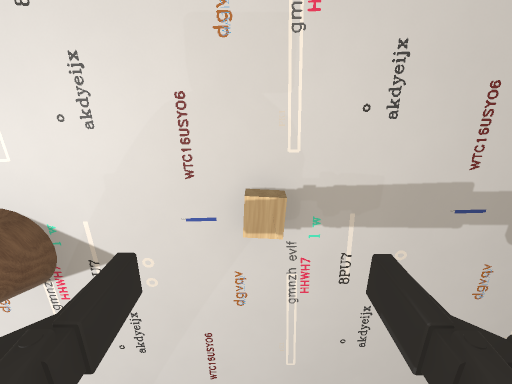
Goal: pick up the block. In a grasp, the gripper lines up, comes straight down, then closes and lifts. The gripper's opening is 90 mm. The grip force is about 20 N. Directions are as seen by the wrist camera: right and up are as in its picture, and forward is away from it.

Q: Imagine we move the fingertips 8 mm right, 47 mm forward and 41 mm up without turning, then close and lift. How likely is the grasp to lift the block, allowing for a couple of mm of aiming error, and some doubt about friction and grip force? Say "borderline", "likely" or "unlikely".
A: unlikely

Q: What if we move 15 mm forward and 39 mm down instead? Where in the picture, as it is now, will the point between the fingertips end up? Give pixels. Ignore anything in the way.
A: [254, 348]

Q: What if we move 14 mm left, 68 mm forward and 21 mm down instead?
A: [233, 272]
